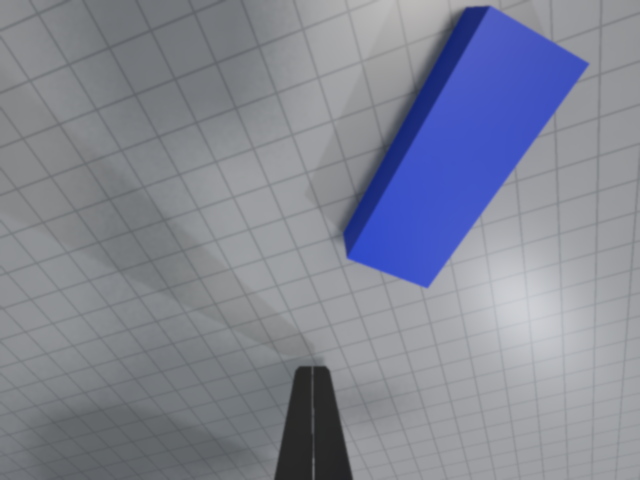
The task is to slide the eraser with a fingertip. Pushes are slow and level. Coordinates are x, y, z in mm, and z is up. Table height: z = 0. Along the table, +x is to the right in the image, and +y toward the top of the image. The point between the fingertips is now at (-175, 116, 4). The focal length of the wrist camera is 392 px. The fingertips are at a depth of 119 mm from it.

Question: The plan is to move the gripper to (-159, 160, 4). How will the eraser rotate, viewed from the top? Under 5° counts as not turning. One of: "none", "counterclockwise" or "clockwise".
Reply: none

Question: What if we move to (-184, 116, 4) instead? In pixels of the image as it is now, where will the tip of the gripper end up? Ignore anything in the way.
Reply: (284, 370)

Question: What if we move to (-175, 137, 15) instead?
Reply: (312, 345)

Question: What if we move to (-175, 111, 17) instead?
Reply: (313, 417)

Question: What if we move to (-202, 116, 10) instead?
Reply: (219, 386)

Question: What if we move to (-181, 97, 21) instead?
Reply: (295, 462)

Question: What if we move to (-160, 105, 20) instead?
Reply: (369, 441)
